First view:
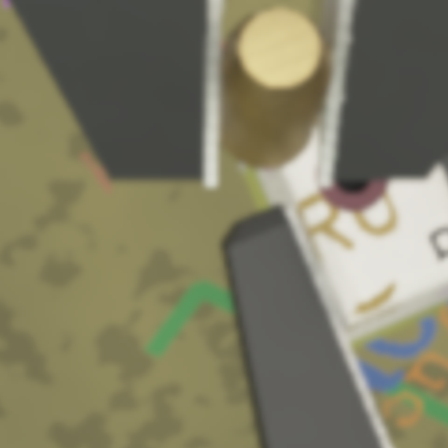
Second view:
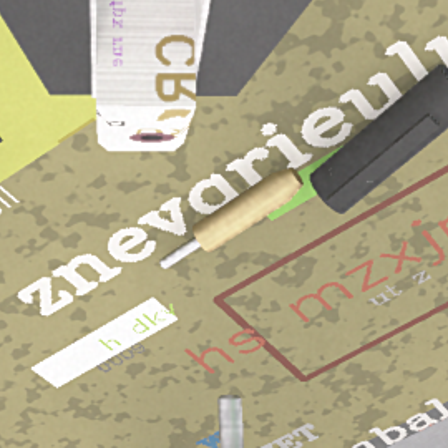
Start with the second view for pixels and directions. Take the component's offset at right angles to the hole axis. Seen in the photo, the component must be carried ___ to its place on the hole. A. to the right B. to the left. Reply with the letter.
B

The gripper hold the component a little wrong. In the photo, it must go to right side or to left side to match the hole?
Left side

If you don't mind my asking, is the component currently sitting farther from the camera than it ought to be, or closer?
farther
